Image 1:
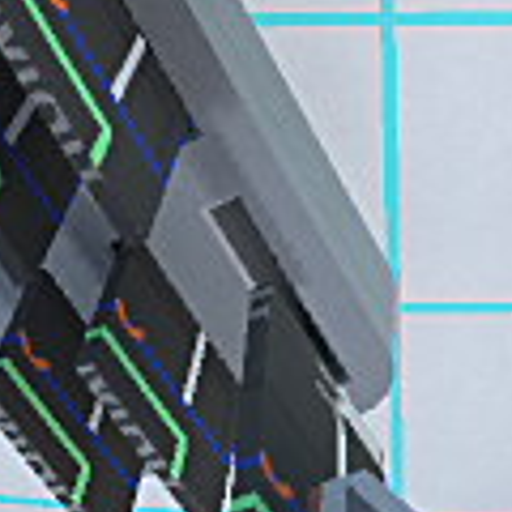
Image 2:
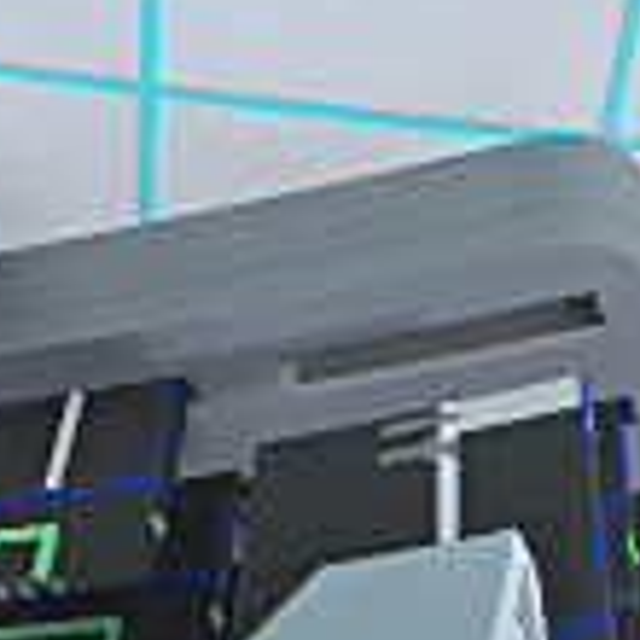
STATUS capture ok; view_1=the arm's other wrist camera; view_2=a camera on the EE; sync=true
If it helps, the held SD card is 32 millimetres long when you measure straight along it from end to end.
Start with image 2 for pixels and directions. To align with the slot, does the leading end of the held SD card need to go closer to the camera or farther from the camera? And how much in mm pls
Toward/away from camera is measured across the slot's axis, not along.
farther, 6 mm

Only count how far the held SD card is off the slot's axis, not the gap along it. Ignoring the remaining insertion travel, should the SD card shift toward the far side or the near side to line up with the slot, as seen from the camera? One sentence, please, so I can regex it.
It should shift toward the far side.

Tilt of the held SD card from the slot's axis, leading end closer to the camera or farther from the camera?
farther
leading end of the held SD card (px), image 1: (320, 373)
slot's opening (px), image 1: (279, 299)
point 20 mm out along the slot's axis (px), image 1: (255, 428)
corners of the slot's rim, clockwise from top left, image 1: (206, 212), (236, 201), (346, 378), (318, 387)
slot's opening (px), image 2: (438, 347)
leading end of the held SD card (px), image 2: (421, 420)
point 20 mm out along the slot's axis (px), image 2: (431, 538)
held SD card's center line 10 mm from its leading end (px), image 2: (418, 519)
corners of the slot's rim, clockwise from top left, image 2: (280, 361), (589, 298), (600, 329), (295, 390)
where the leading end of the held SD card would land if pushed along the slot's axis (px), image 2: (427, 293)
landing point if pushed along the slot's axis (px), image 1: (331, 288)
